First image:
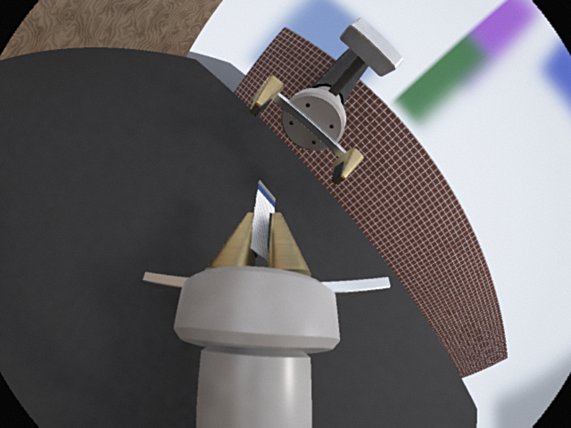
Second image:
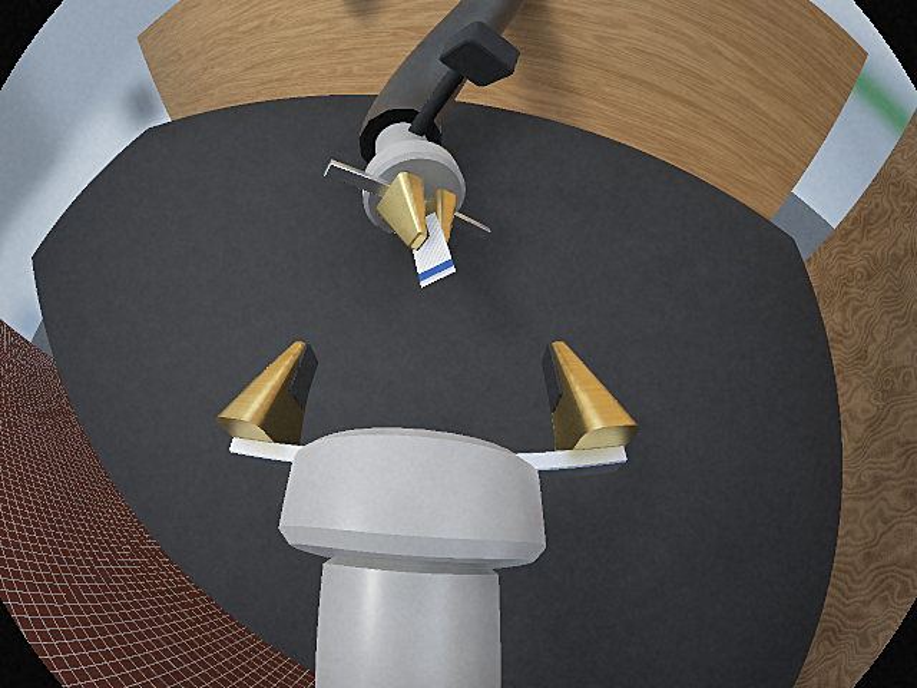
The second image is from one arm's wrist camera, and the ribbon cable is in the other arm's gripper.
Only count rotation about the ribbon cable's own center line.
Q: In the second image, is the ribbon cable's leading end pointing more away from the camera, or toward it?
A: Toward
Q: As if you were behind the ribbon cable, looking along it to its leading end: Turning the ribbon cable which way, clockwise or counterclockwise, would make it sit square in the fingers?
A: Clockwise
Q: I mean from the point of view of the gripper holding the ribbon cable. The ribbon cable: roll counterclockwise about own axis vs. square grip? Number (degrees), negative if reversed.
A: 30
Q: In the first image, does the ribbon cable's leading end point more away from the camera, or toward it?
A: Away
